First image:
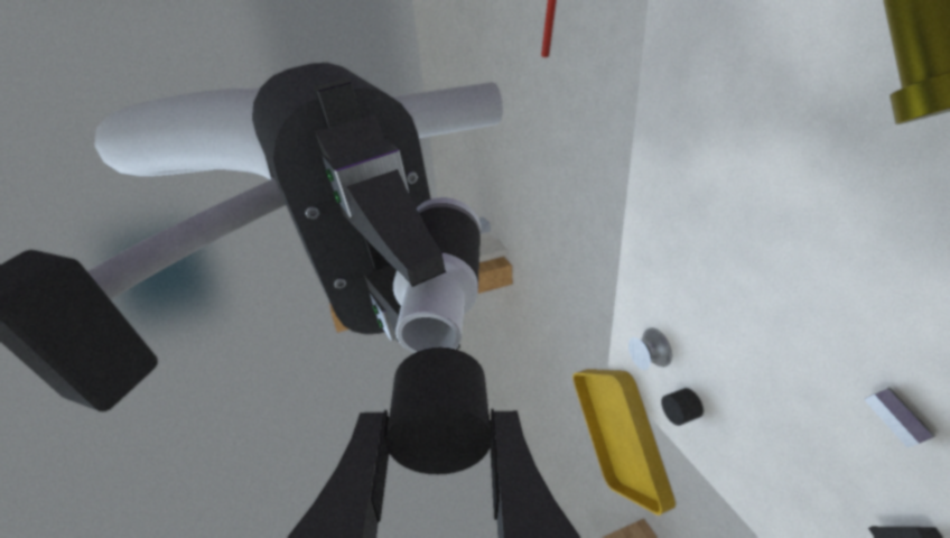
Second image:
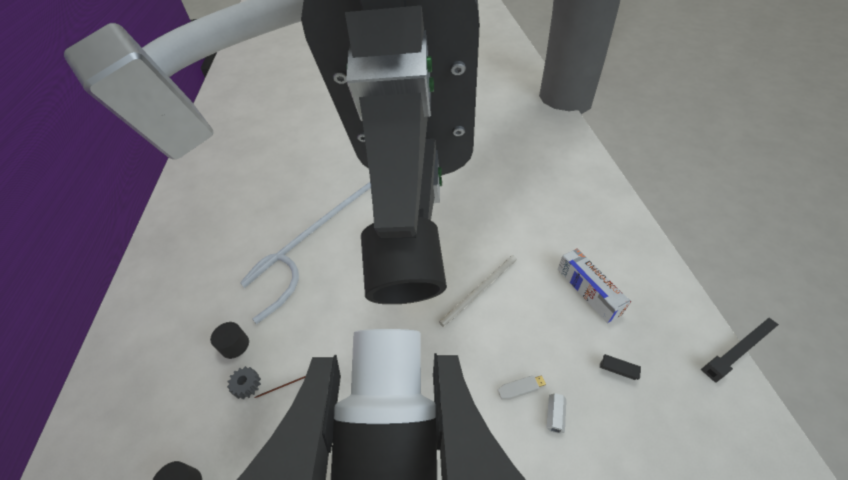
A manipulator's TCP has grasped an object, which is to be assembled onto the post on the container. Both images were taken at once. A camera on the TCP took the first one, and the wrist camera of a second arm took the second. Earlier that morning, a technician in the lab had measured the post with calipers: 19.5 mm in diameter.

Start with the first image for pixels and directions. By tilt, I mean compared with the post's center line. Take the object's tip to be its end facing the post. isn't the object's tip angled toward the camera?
no

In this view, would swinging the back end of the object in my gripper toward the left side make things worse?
No

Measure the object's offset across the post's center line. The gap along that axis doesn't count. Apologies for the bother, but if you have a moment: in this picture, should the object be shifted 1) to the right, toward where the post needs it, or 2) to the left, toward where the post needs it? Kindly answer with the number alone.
2

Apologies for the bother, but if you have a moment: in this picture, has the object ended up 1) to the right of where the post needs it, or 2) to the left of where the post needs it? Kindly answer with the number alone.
1

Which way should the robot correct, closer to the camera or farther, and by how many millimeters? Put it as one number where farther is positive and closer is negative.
-4.4 mm
